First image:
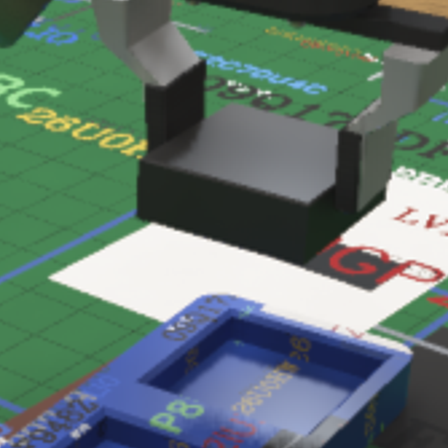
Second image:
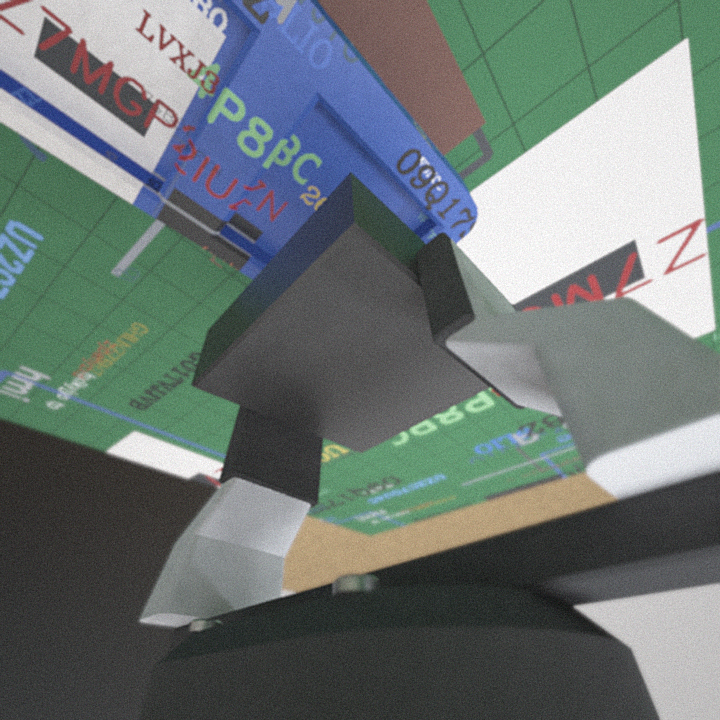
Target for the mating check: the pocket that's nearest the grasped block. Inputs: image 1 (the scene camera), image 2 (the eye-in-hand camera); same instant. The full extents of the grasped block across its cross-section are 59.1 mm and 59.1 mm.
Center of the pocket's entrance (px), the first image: (266, 368)
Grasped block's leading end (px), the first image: (262, 211)
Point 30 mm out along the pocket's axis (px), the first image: (271, 286)
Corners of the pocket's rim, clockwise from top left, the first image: (143, 380), (232, 311), (385, 355), (304, 432)
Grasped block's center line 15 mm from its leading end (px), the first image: (266, 167)
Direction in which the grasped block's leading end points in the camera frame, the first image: [-0.04, 0.81, 0.59]
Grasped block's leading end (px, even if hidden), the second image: (355, 321)
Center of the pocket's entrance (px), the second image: (328, 232)
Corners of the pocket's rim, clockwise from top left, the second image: (318, 102), (438, 227), (335, 314), (217, 236)
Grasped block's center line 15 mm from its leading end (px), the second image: (358, 361)
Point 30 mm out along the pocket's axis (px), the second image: (328, 279)
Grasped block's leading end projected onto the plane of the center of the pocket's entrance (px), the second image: (349, 226)
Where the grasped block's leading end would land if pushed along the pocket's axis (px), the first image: (253, 357)

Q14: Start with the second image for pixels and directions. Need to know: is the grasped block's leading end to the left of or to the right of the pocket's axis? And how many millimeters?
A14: 8 mm right

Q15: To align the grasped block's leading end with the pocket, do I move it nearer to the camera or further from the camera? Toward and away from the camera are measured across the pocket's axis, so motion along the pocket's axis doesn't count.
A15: Further

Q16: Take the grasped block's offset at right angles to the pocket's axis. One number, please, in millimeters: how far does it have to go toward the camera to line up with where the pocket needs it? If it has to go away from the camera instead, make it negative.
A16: -2 mm

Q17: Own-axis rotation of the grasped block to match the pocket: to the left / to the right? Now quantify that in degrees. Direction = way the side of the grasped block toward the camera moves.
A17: 0 degrees

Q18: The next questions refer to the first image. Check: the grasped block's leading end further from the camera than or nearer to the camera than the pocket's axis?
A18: Further
